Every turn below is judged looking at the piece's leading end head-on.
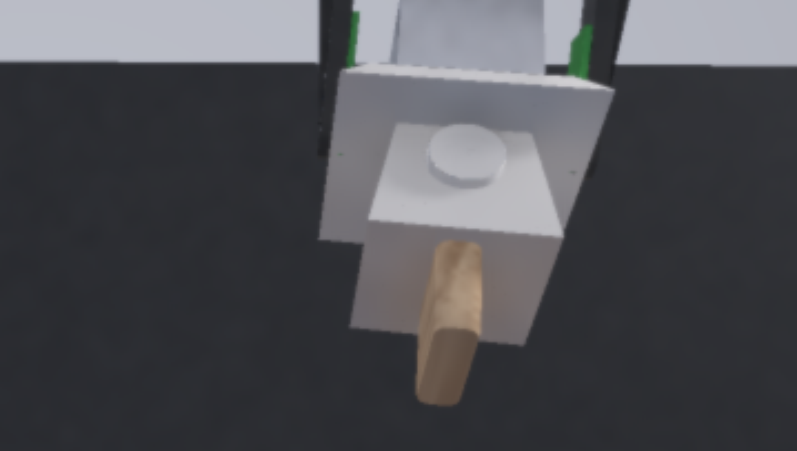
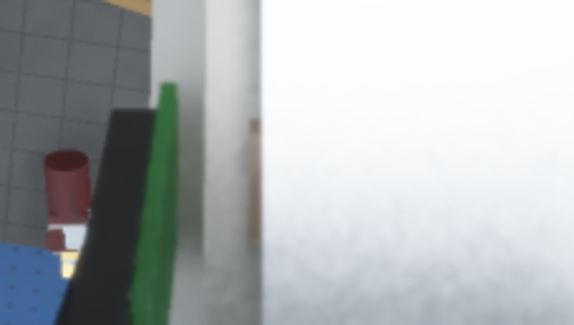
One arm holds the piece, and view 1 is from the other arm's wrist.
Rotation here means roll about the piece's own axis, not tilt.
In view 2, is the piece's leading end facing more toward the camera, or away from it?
away
